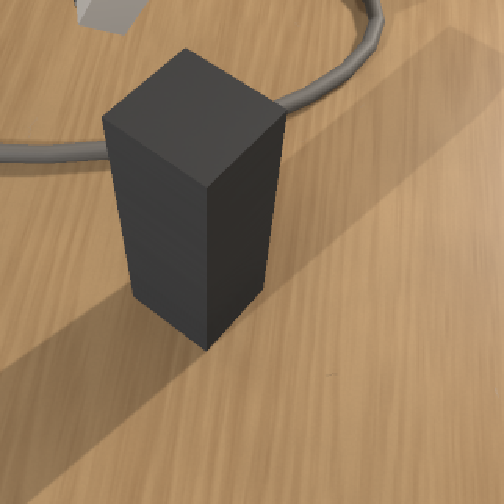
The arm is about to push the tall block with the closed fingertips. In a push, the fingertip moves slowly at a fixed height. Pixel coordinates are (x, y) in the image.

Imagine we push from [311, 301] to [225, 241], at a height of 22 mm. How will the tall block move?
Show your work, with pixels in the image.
In the image, it goes mostly left.
The center of mass is at [197, 219]. Projected to the push's height, it's at [197, 255].
The push's line passes above the center of mass.
Pushing left, above the center of mass, turns it counterclockwise.
Answer: It slides, and turns counterclockwise by about 45° (seen from above).
